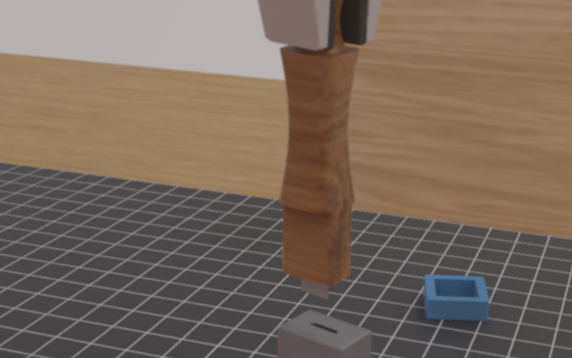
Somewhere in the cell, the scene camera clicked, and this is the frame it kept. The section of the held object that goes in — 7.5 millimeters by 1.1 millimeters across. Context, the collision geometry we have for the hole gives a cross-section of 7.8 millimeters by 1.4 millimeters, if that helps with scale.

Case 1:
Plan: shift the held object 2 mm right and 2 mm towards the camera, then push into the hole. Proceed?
Not yet. Turn the held object 2° clockwise, as seen from its tail end. Then make that move, and push it straight in.
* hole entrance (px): (324, 327)
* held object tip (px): (315, 294)
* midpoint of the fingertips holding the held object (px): (319, 42)
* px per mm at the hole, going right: 4.4
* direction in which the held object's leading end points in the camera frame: [-0.03, 0.95, 0.30]
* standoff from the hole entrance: 7 mm
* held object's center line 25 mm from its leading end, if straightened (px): (317, 189)
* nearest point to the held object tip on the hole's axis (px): (325, 298)
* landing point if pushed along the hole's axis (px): (315, 323)
